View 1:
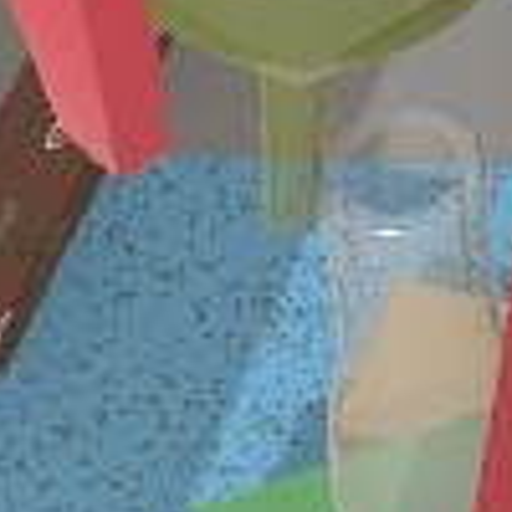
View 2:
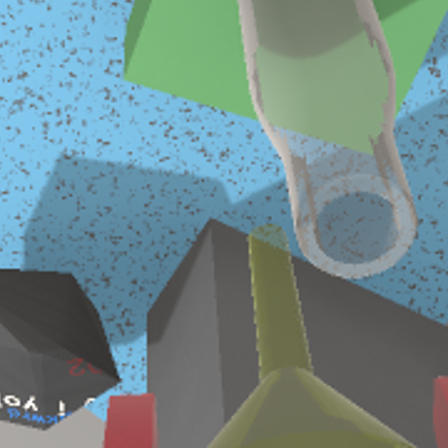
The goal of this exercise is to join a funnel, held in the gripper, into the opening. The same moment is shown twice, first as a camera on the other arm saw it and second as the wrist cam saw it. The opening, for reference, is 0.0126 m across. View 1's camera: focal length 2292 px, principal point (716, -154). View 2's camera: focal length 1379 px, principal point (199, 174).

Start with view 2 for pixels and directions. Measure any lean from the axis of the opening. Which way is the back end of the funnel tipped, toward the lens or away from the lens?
Away from the lens
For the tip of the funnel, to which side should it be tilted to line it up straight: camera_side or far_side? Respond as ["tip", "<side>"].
["tip", "far_side"]
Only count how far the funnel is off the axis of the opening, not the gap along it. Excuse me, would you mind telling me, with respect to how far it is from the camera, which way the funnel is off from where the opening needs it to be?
Too near the camera
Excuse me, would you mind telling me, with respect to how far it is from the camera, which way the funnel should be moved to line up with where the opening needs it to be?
Farther from the camera
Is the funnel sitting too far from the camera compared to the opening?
No
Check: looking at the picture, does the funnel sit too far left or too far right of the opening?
Too far left
